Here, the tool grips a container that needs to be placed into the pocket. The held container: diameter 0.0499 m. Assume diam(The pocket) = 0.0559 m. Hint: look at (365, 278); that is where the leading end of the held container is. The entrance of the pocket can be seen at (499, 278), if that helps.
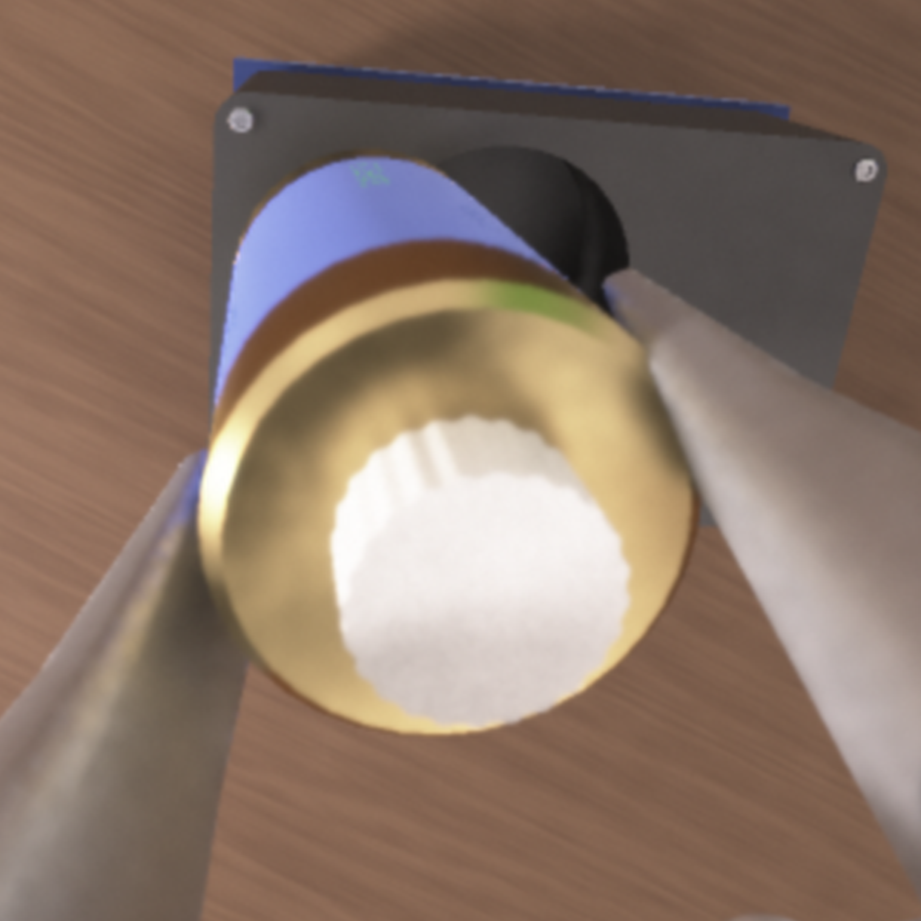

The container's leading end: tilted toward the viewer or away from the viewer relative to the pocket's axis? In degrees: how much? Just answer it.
0°
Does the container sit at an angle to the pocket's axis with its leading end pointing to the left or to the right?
left
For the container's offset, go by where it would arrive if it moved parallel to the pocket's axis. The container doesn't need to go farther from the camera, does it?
Yes, it does.
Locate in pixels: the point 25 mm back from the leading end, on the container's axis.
(379, 314)
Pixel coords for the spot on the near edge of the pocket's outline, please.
(462, 152)
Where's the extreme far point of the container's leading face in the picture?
(402, 382)
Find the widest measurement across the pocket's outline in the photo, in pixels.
264
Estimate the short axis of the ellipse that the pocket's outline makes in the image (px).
248
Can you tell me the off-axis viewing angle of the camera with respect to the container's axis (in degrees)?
15
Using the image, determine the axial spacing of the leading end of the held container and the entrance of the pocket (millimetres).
17.1
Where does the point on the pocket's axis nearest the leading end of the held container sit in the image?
(513, 302)
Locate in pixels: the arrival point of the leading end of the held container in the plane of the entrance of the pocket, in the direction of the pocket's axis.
(363, 256)
